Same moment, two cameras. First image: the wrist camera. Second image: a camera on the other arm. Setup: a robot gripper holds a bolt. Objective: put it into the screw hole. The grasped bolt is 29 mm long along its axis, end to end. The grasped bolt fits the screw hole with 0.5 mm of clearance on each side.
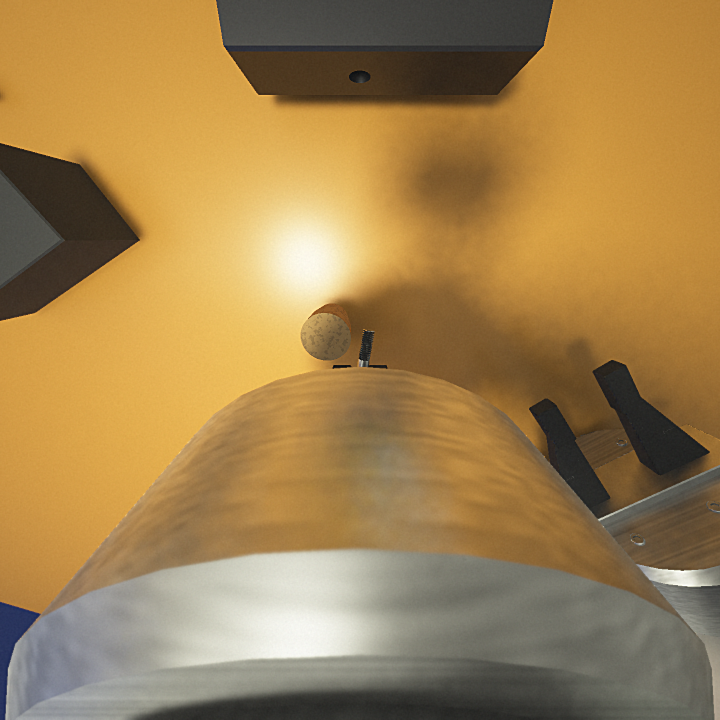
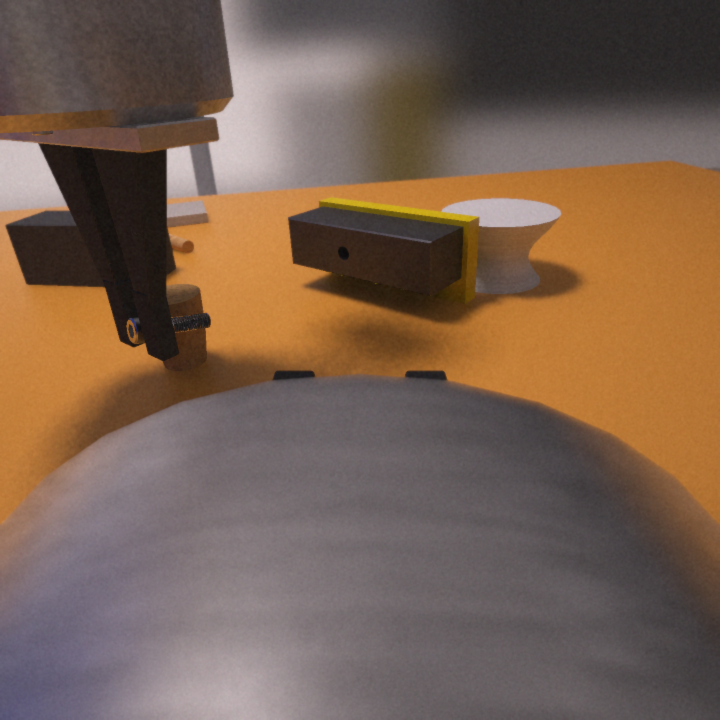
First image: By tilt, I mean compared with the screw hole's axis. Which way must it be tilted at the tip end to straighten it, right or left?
left

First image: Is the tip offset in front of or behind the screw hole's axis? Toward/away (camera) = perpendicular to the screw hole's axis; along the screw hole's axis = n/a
behind

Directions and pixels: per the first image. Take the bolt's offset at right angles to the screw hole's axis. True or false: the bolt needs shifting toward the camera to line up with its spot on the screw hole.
True

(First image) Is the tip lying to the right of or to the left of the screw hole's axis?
right

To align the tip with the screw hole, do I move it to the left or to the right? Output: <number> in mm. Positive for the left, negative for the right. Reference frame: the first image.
+4.4

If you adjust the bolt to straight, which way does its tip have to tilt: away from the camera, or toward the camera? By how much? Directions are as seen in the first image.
Toward the camera, 11 degrees

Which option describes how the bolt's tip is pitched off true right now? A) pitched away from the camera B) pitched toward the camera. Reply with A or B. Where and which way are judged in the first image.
A

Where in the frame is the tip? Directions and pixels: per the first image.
(369, 329)

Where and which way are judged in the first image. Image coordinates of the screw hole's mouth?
(359, 77)

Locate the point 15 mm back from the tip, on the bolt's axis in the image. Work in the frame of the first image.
(364, 360)

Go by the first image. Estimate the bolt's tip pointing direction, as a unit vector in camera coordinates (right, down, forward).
[0.16, -0.96, -0.25]

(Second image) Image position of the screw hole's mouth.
(343, 253)

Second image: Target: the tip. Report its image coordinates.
(207, 320)

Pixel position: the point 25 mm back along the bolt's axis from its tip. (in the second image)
(142, 329)

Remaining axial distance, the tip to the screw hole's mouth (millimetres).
86.1 mm

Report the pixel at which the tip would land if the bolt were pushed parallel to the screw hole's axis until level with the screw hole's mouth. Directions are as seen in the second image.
(350, 258)

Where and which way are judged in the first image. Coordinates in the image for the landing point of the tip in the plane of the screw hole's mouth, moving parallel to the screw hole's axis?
(373, 80)

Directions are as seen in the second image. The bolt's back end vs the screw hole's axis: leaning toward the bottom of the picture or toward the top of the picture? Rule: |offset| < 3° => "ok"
up

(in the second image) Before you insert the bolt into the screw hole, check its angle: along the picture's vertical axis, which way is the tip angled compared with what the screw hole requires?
Down
